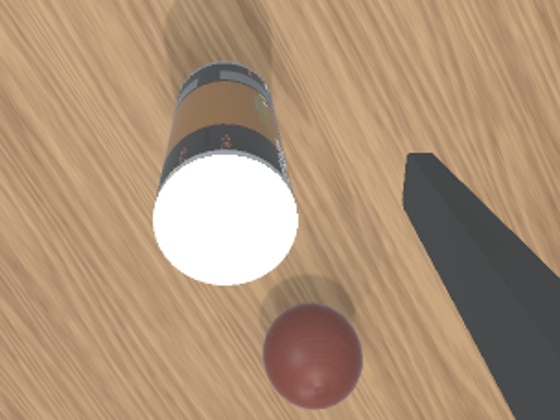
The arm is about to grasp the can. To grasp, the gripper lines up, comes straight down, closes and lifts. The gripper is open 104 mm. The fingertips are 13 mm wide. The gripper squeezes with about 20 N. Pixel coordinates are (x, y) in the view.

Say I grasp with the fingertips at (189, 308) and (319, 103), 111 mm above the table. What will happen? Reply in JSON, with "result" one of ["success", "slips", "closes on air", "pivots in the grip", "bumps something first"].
{"result": "success"}
